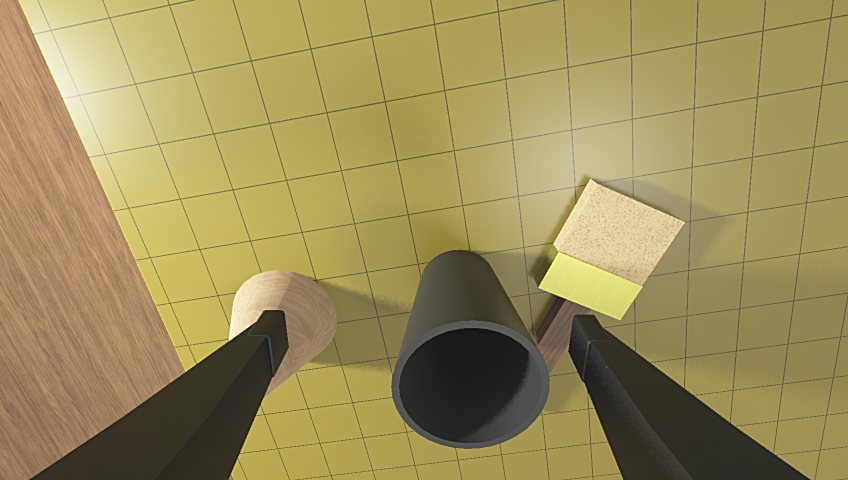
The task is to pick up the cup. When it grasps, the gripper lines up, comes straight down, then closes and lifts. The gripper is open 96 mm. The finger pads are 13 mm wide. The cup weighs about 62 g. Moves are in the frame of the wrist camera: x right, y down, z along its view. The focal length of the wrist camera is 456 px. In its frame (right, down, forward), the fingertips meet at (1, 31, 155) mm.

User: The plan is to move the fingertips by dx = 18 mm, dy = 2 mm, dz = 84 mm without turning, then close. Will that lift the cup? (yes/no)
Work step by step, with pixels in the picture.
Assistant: Open fingertips: (370, 301) and (554, 304)
Their height above the table: 55 mm
Way in: clear.
The fingers overlap it by 46 mm from their tips.
Width at the pads: 64 mm
Once gripped, the pads press on it about 10° from head-on.
Weight: about 62 g
Center of mass: (462, 325), 18 mm horizontally from the middle of where it's gripped
The pads can hold that.
Answer: yes

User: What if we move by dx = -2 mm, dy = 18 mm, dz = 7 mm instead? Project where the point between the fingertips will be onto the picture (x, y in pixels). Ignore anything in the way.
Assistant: (421, 377)

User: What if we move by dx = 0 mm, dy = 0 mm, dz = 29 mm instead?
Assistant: (427, 317)

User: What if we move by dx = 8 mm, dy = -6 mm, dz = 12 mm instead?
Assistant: (448, 307)

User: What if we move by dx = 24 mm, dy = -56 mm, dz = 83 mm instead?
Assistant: (471, 192)
